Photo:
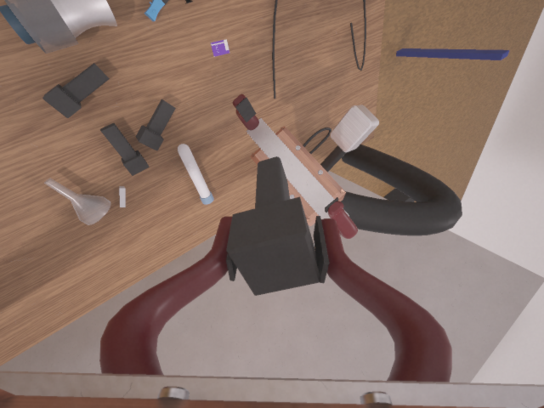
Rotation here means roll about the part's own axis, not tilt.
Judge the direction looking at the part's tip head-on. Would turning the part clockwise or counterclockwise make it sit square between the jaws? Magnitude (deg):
17 deg counterclockwise

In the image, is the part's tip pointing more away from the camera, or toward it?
Away
